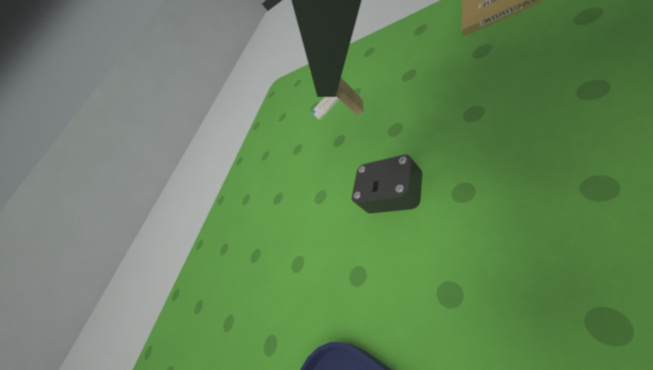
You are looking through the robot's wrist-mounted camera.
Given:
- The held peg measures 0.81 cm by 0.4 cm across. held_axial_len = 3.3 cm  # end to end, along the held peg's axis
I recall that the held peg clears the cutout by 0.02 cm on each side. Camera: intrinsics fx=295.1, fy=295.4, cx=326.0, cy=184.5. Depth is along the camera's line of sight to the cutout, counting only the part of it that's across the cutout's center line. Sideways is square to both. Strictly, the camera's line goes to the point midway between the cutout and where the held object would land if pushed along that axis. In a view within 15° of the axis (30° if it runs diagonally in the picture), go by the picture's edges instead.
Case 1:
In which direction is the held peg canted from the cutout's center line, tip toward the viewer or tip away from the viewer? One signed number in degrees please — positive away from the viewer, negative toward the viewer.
5

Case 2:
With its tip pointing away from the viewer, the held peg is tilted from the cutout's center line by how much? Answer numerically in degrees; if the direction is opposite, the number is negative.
5

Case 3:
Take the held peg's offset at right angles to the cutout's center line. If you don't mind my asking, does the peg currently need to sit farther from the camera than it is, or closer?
farther

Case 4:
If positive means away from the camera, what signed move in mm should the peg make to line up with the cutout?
+19.4 mm

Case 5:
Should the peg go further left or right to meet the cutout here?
left

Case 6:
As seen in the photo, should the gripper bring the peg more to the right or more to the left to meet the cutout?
It should bring it more to the left.
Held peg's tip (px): [359, 107]
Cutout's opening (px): [375, 186]
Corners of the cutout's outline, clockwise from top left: [373, 181], [379, 180], [377, 191], [371, 192]
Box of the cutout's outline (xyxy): [371, 180, 379, 192]
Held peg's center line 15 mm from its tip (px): [340, 88]
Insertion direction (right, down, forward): [0.62, 0.48, 0.62]
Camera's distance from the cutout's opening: 20.2 cm
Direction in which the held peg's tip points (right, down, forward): [0.64, 0.37, 0.67]
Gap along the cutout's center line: 66.3 mm
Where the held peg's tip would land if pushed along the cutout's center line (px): [419, 177]
